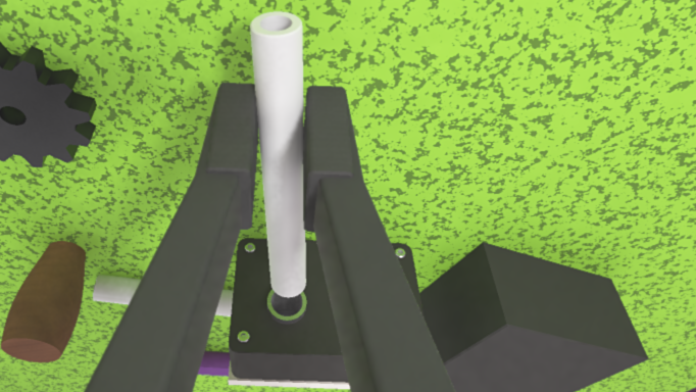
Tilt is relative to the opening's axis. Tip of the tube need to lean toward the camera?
No
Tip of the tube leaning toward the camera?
Yes
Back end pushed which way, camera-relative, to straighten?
Toward the camera.
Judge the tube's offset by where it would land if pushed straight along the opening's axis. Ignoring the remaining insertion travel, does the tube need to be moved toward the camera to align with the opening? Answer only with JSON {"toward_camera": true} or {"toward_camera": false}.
{"toward_camera": false}
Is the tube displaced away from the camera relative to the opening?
No
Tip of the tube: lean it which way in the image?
Left
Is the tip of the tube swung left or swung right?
It's swung right.
